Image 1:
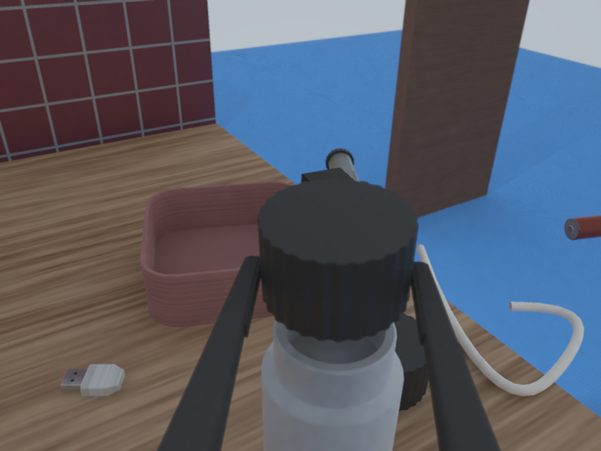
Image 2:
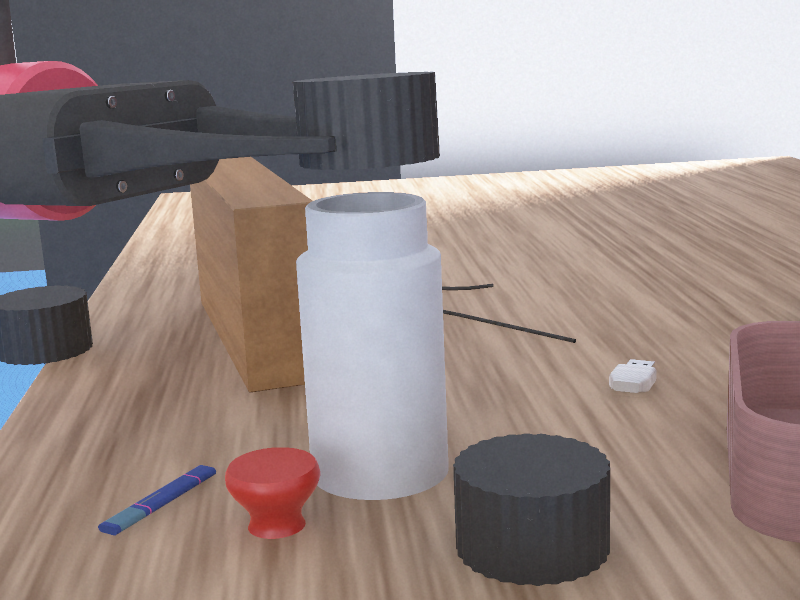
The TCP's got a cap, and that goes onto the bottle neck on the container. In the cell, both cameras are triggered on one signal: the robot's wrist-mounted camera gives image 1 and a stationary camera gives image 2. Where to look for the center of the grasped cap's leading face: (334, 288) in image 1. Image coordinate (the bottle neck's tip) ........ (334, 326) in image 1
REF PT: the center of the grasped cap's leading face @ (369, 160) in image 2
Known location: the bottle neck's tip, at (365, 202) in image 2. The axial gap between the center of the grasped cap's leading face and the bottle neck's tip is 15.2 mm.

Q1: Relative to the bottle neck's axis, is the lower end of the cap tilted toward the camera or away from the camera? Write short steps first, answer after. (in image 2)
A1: If it were straight, the cap would be seen about 82° from end-on
It's seen about 84° from end-on
Its top leans 84 - 82 = 2° away from the camera, so its lower end points toward the camera
=> Toward
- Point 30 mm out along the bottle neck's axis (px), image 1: (339, 257)
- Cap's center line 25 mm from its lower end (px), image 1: (336, 229)
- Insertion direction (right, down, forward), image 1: [-0.02, 0.86, 0.52]
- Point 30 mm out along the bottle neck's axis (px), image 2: (361, 119)
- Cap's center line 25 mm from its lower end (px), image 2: (364, 90)
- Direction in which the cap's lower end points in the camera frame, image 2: [0.07, 0.97, 0.23]
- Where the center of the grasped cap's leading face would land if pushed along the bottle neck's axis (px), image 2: (372, 202)
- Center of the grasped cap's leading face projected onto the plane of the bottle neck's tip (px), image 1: (332, 322)
